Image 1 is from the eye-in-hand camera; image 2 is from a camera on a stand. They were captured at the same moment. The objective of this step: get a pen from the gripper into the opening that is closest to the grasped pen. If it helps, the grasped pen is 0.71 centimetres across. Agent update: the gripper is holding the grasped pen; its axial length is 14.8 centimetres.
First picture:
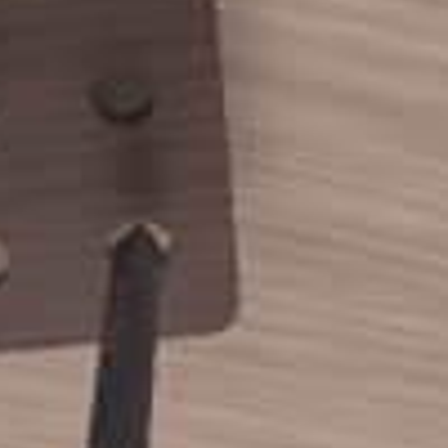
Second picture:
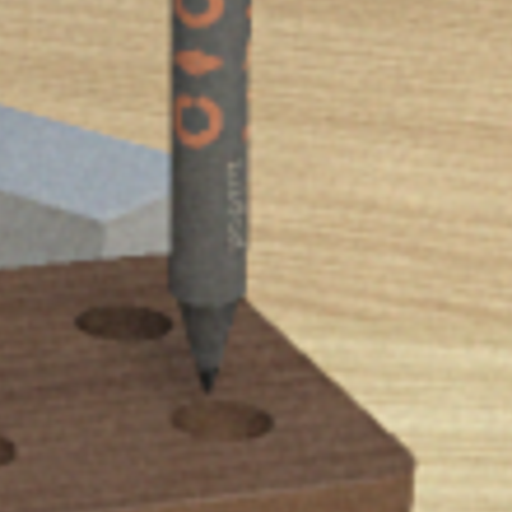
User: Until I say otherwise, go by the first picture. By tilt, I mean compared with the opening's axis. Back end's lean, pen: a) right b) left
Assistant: b

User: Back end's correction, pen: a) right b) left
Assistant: a

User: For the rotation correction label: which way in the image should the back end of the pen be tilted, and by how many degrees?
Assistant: Right, 3°

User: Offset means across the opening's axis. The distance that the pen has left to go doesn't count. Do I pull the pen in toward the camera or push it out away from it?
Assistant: Push it out away from the camera, 4.5 mm.

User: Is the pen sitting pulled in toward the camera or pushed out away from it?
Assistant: Pulled in toward the camera, 4.5 mm.
